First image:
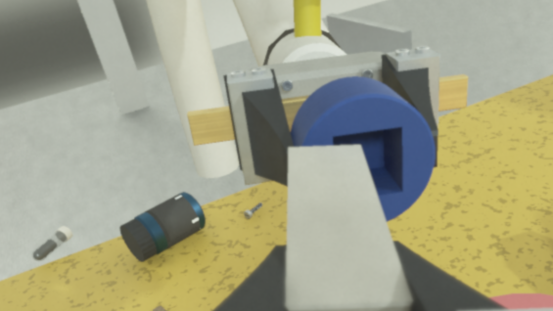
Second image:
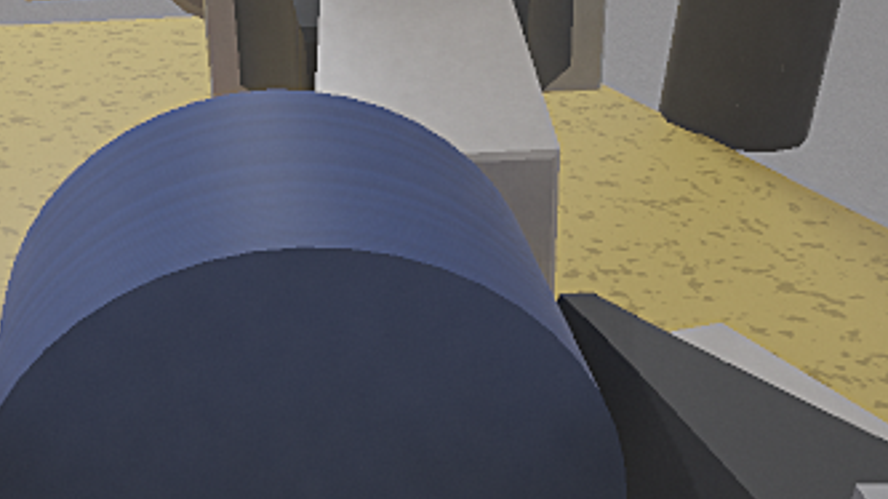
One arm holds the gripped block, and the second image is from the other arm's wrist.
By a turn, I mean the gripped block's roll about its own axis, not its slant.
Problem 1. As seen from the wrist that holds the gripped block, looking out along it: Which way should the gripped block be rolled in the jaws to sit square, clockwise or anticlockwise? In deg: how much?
0°
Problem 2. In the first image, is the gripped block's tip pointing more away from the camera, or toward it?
Away
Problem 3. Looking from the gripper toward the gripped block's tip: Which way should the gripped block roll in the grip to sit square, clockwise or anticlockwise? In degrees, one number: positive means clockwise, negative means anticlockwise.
0
